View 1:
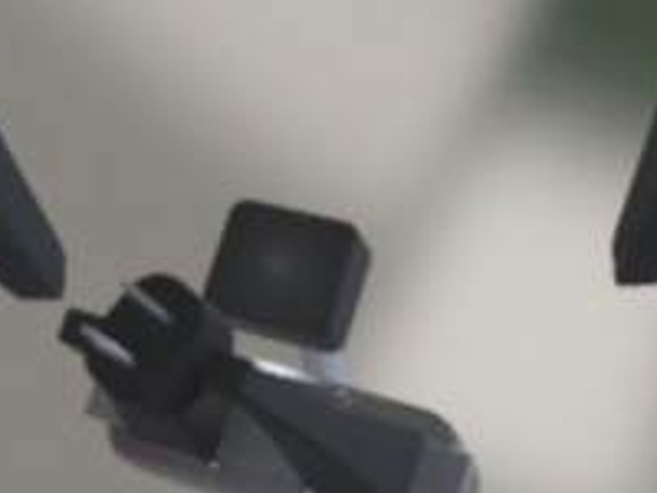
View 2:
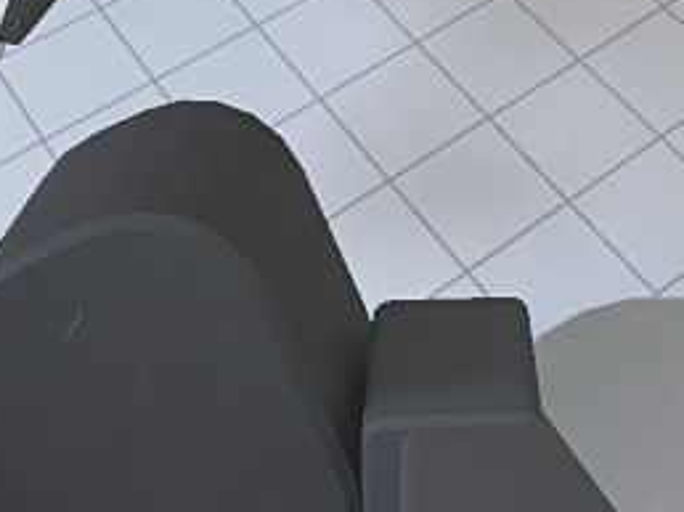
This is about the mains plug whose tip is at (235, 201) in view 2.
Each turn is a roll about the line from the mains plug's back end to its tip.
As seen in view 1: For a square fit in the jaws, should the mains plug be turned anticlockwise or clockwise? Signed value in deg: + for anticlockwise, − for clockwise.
23
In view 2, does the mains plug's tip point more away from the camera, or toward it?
away
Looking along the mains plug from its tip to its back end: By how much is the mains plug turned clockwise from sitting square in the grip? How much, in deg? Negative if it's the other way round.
23
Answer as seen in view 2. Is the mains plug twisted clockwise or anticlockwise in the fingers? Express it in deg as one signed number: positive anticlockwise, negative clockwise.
23
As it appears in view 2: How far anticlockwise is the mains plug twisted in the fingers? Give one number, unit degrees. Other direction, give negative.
23
